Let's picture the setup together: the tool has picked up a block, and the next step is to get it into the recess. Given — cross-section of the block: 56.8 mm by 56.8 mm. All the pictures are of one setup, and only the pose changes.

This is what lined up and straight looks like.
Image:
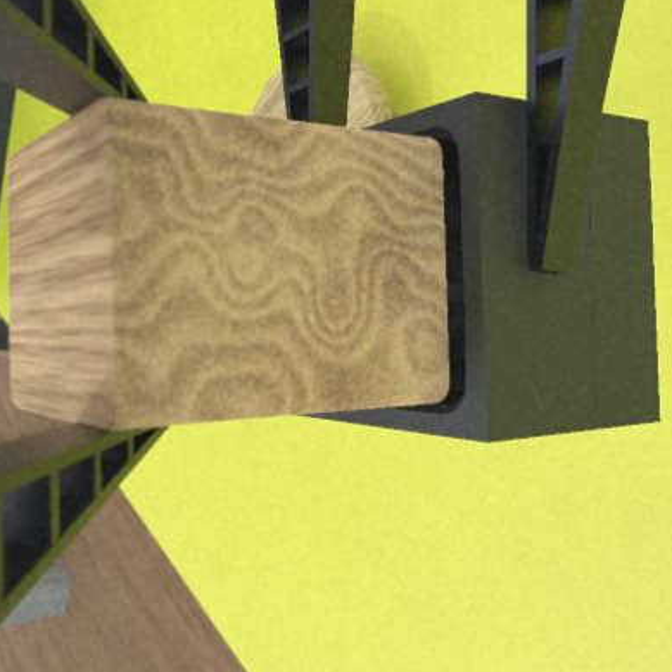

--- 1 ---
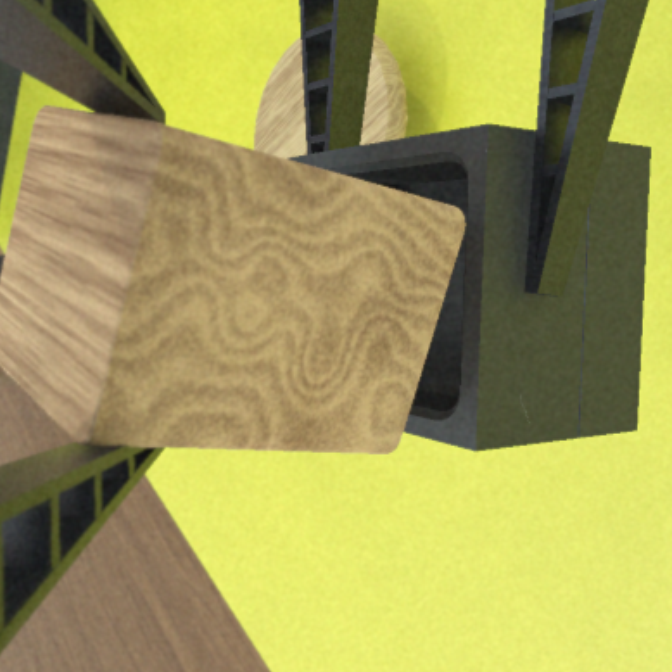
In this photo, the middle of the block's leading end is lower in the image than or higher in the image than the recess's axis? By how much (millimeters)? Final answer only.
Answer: lower, 5.2 mm
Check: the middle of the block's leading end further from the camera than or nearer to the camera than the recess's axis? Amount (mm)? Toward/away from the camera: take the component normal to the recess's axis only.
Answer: nearer, 4.5 mm
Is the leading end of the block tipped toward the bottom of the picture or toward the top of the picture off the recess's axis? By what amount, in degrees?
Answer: down, 7.2°

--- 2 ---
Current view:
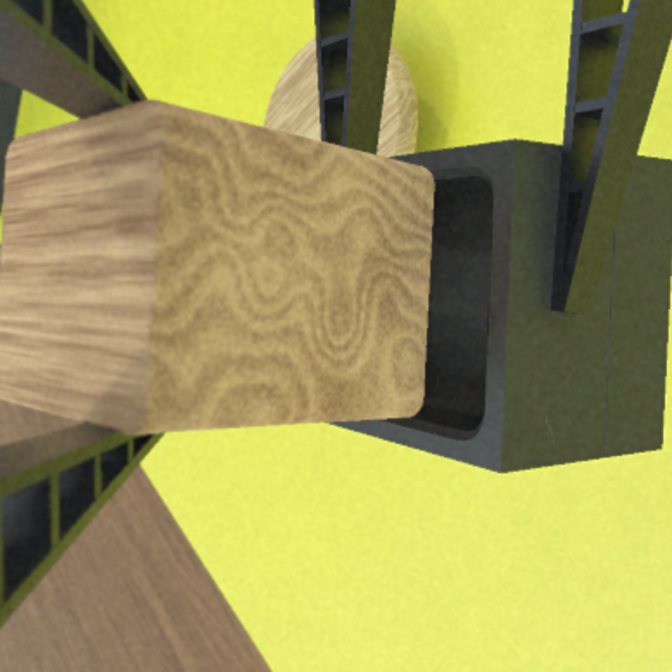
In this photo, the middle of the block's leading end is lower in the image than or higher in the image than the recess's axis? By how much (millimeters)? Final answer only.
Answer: higher, 2.3 mm
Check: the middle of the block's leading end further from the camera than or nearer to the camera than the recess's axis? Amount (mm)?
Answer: further, 5.8 mm
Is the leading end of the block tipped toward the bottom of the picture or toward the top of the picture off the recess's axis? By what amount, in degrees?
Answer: down, 3.0°

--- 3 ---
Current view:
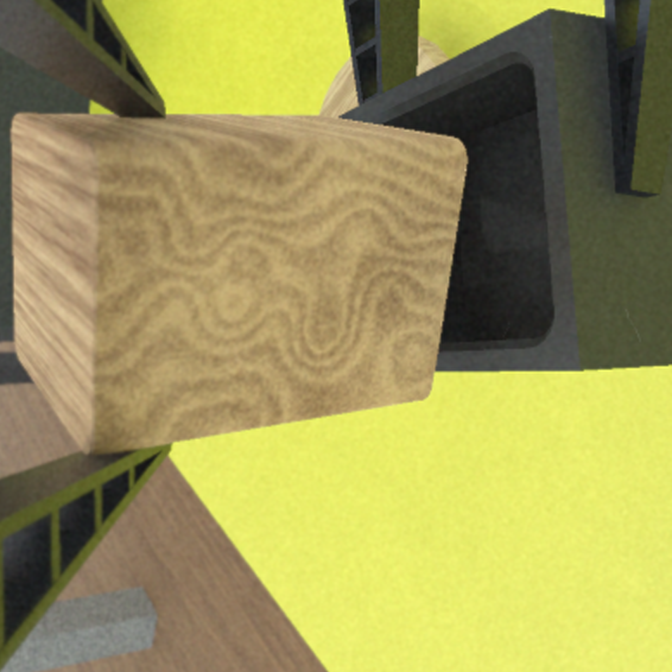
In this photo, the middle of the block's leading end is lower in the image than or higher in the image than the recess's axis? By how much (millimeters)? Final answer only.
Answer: lower, 7.0 mm
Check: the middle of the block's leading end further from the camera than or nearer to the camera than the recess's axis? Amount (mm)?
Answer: further, 6.3 mm
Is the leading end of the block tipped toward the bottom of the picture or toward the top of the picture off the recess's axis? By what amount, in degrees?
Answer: up, 4.2°

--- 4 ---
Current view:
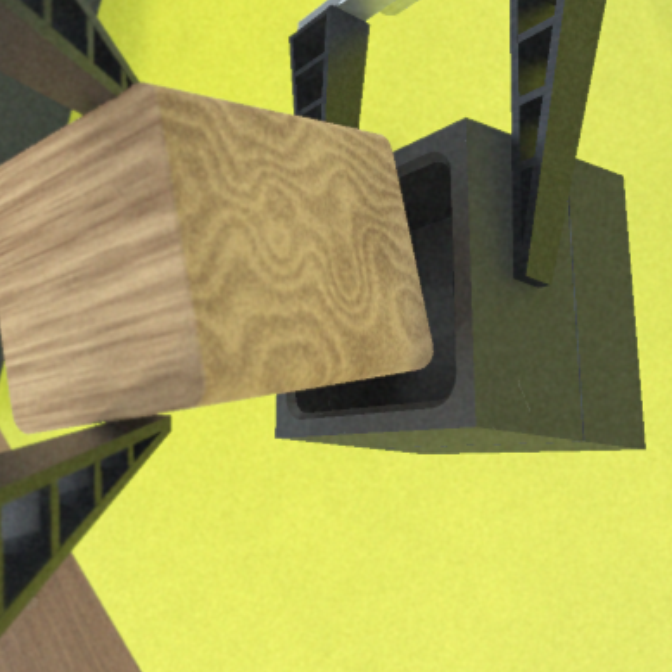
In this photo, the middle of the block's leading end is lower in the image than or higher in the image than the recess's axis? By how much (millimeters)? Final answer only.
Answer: higher, 2.9 mm
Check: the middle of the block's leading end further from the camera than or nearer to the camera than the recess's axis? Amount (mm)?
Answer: further, 3.9 mm
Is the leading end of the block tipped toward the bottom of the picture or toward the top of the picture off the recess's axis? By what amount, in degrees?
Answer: up, 7.7°

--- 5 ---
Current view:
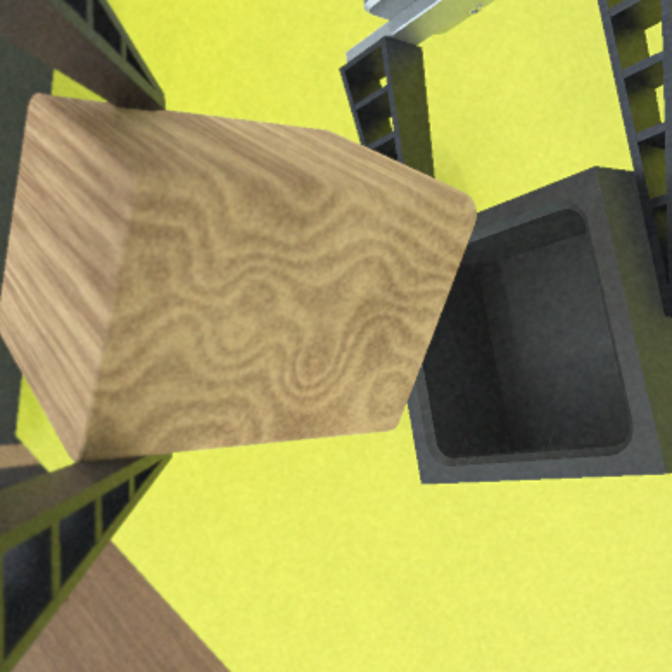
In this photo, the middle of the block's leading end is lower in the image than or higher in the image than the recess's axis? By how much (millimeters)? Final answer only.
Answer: higher, 17.7 mm
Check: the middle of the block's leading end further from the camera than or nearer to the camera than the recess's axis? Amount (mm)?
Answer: further, 3.6 mm
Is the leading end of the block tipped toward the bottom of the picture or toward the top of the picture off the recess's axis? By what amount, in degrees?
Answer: 0.0°

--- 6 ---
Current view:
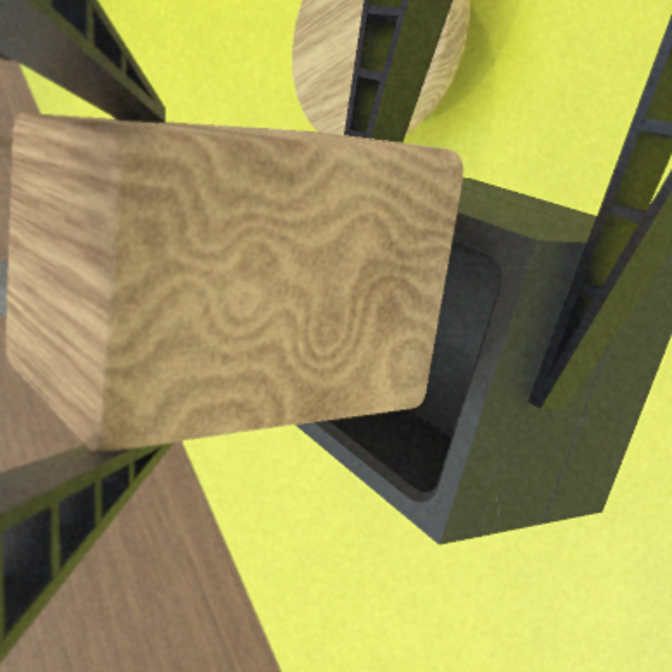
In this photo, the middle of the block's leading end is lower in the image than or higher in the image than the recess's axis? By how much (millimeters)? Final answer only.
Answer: higher, 18.8 mm
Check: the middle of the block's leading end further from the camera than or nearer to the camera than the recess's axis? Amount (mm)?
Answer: nearer, 2.5 mm
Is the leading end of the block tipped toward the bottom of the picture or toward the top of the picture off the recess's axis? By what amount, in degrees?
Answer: up, 2.4°

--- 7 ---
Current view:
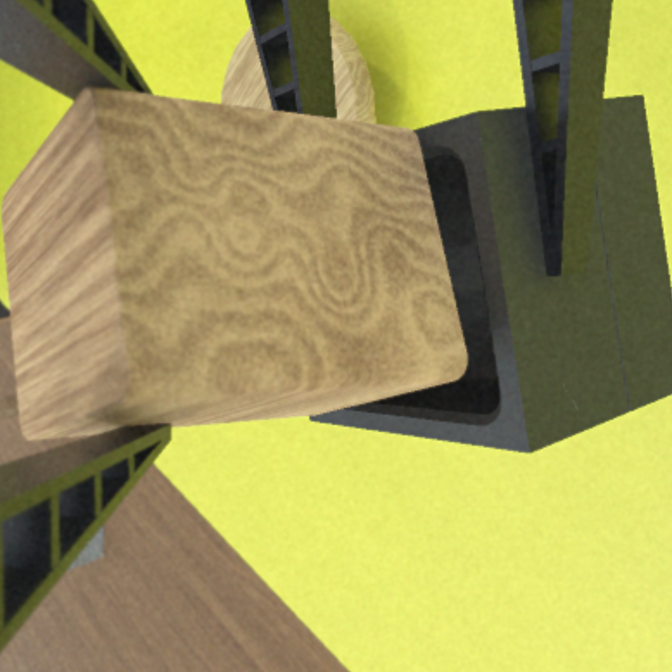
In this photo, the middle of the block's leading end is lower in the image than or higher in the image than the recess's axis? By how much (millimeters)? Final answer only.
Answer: higher, 3.6 mm
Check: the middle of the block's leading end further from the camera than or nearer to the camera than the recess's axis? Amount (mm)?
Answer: further, 0.1 mm
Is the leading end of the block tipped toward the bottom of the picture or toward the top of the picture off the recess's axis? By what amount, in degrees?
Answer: down, 10.2°
